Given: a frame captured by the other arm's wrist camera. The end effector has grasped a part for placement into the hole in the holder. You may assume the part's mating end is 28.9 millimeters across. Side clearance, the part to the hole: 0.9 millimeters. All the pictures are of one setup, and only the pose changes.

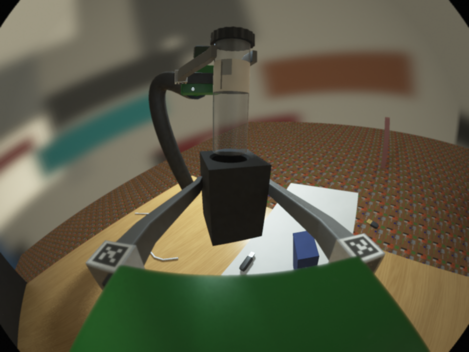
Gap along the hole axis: 4.0 mm

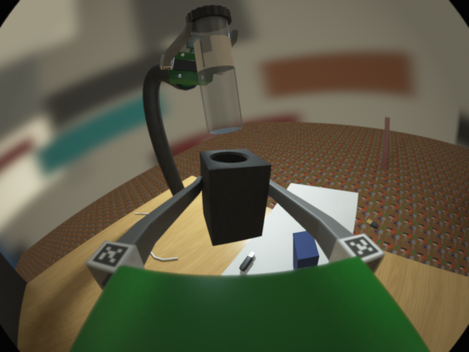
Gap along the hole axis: 23.0 mm

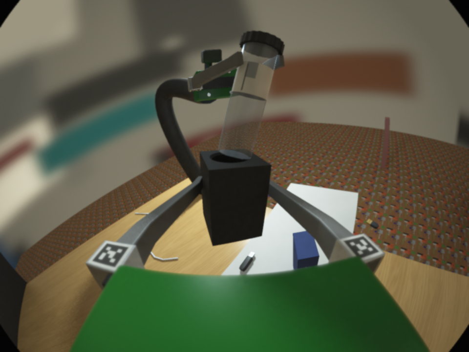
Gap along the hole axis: 2.8 mm

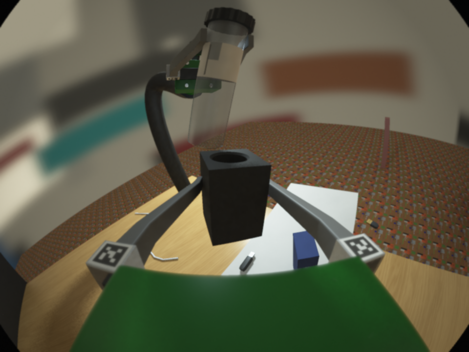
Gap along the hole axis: 13.9 mm

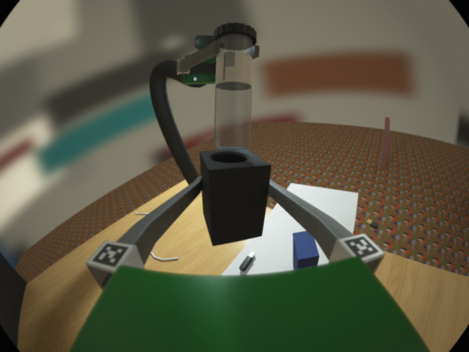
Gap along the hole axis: 9.5 mm

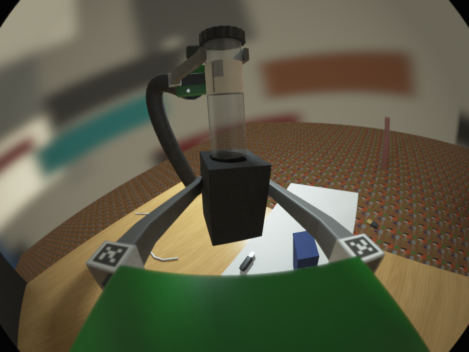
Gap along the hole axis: 2.6 mm

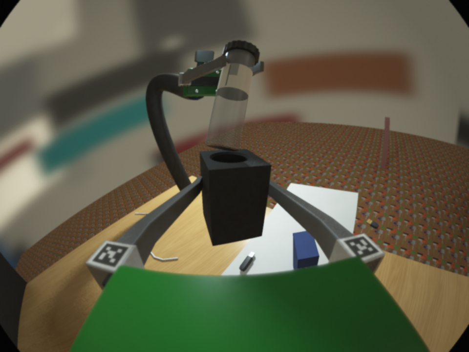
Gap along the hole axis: 7.4 mm

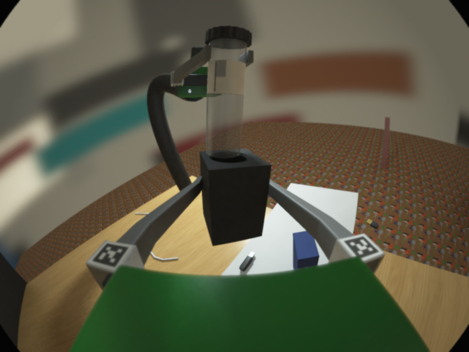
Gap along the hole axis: 2.8 mm
